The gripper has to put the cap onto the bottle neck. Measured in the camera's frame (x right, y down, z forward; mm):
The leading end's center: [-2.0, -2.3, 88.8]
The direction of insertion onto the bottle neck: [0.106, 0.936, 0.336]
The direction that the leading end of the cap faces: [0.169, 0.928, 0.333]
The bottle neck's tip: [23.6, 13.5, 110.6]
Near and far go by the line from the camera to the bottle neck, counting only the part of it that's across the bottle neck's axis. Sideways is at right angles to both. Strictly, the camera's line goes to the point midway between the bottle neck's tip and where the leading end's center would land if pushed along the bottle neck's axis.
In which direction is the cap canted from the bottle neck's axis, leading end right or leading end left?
Right
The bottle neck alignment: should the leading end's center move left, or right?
Right
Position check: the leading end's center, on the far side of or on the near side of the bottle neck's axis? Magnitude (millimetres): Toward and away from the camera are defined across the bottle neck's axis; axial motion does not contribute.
16.8 mm to the near side
